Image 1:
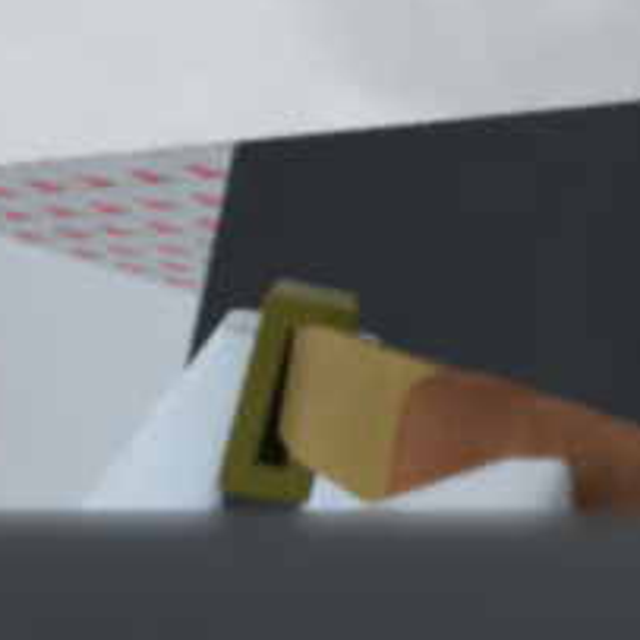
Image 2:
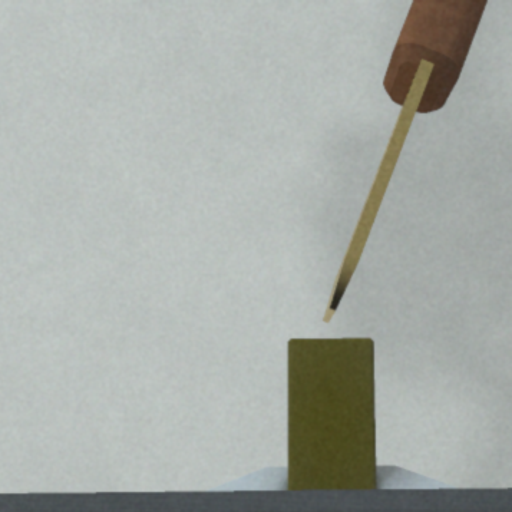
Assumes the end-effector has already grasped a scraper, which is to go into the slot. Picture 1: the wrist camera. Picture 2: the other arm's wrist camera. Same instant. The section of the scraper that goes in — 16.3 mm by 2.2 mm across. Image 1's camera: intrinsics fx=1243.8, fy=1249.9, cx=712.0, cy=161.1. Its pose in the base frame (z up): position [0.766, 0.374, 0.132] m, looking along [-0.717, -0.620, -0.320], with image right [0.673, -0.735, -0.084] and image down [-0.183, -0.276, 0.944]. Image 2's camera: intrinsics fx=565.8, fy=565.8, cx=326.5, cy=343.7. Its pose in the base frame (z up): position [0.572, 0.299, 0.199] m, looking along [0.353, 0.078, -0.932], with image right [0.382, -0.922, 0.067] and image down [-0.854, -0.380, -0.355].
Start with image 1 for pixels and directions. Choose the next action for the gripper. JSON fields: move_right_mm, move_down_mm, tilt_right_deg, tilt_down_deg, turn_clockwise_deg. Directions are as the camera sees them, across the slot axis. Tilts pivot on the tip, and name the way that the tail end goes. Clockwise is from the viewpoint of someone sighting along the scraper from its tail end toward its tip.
{"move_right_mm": -0.6, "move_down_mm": 3.0, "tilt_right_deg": -21, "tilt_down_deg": -3, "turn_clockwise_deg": 5}
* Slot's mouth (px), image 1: [288, 399]
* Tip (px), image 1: [291, 381]
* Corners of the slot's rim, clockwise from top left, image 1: [290, 328], [320, 334], [285, 469], [255, 464]
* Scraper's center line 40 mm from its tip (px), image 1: [423, 445]
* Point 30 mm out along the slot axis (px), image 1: [275, 441]
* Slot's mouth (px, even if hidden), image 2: [329, 347]
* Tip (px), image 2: [328, 316]
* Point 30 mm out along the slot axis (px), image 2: [328, 167]
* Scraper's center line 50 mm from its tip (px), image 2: [426, 60]
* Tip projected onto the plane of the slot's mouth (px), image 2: [329, 349]
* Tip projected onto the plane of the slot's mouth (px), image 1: [293, 375]
